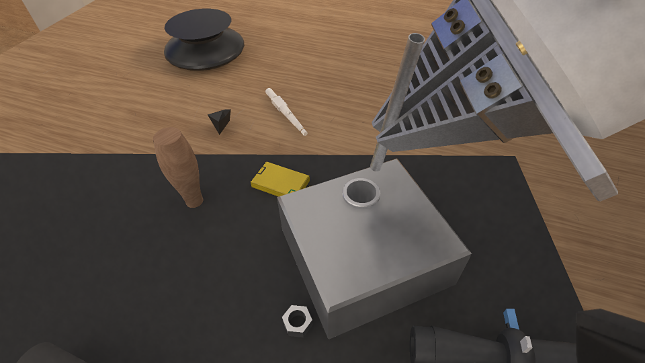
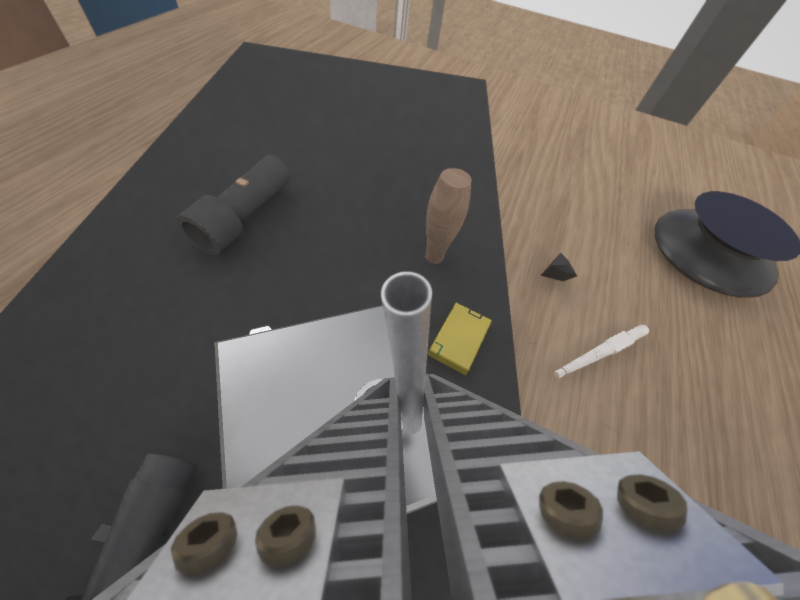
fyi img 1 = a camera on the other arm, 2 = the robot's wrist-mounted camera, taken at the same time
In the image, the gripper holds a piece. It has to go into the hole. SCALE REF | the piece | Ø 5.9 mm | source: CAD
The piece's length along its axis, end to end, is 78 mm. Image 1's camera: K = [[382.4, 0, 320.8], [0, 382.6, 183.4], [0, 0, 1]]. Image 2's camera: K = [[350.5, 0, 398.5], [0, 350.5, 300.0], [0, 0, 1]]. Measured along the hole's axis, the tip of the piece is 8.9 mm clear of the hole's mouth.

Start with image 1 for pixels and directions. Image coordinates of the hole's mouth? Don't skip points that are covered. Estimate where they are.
[361, 191]
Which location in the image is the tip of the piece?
[375, 166]
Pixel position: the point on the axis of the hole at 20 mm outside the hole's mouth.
[363, 164]
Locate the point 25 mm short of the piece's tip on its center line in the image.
[385, 135]
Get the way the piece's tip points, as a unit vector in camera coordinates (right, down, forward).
[-0.07, 0.55, 0.83]
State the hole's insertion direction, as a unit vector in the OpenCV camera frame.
[0.02, 0.66, 0.75]
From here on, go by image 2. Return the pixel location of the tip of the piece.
[412, 423]
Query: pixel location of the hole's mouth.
[383, 405]
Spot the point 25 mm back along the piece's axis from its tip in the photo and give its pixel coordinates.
[411, 403]
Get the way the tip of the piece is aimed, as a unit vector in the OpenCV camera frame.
[0.04, 0.50, 0.86]
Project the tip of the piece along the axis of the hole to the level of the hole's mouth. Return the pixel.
[408, 431]
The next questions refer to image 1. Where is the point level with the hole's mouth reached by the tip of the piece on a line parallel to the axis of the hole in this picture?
[374, 178]
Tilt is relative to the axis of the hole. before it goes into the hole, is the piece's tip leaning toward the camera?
no
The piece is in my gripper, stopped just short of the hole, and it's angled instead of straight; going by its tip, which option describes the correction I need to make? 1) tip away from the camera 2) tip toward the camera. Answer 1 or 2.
2
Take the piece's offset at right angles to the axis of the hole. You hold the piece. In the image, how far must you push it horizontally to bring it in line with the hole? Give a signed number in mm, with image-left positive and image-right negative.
+6 mm
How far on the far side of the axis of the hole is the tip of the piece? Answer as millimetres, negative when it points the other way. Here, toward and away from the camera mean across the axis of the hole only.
10
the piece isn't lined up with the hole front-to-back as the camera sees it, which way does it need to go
forward, toward the camera
